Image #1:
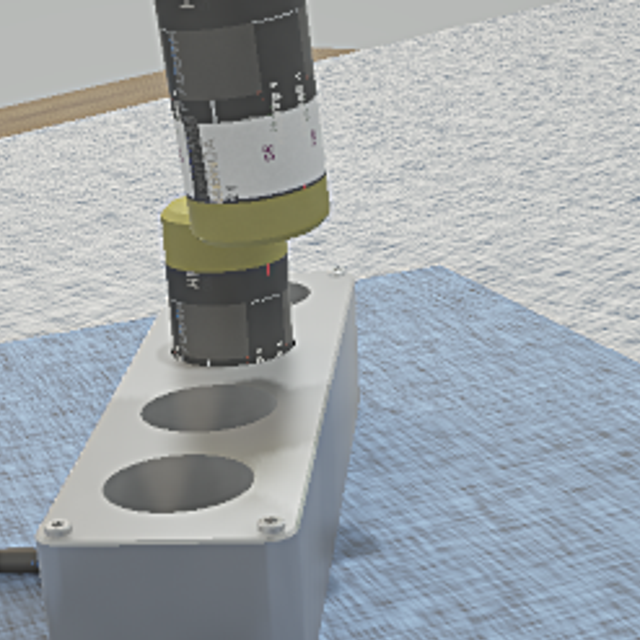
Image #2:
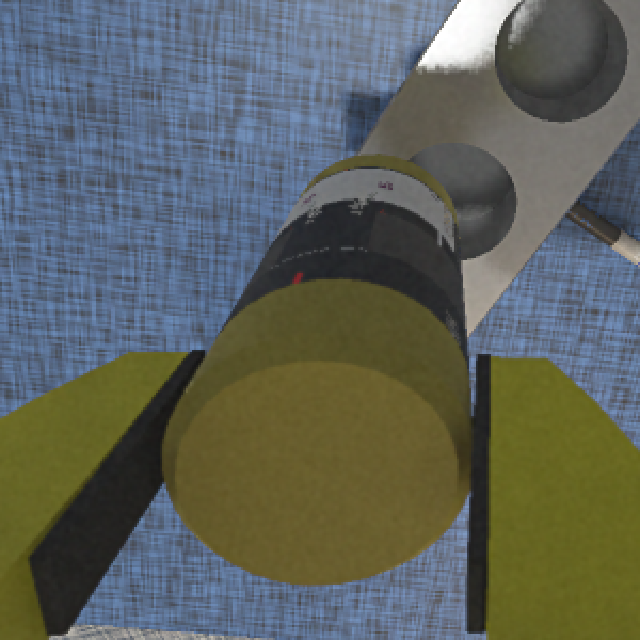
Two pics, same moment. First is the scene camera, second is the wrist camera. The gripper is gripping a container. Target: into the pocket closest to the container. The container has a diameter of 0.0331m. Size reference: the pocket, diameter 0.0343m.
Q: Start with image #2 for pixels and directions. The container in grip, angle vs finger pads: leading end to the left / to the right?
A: left
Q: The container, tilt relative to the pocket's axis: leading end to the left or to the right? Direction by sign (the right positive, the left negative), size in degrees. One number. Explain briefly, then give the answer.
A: Leading end at (377, 228)
50 mm back along its center line: (346, 364)
If it were straight, that would be at (317, 364)
The difference has a component of 28.3 px to the right
At about 7.48 px/mm, that's 28.3 / 7.48 = 3.8 mm
Its rear end leans asin(3.8 / 50) = 4° that way, so its leading end points to the left
=> -4
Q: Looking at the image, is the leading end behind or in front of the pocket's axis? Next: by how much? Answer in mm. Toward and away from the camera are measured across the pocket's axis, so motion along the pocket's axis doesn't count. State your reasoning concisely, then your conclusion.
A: Image #2: leading end at (377, 228), pocket at (454, 203)
Image #1: leading end at (261, 227), pocket at (208, 407)
Let g be the gap along the axis, d the offset away from image #2's camera, and s the offset to the right in image #2
s ≈ -15.4 mm
In image #2 it looks 7.8 mm out along the axis: 0.34 g + 0.93 d + 0.12 s = 7.8
In image #1 it looks 40.9 mm out along the axis: 0.94 g + 0.33 d - 0.05 s = 40.9
Solving: g = 44.8 mm, d = -6.0 mm
=> 6.0 mm in front
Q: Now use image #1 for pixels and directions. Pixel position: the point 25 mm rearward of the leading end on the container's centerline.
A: (246, 121)
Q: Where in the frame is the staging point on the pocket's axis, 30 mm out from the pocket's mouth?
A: (198, 290)
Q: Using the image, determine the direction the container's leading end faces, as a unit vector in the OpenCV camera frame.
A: [0.16, 0.87, 0.48]
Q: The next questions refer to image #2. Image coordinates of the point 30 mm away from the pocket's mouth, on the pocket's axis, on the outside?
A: (446, 246)
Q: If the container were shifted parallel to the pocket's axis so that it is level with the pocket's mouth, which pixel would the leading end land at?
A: (404, 167)
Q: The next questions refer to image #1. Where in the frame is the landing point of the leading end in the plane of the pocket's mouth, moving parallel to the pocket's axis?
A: (273, 406)
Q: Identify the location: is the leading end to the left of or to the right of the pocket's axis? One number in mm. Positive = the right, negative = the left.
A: 16.2
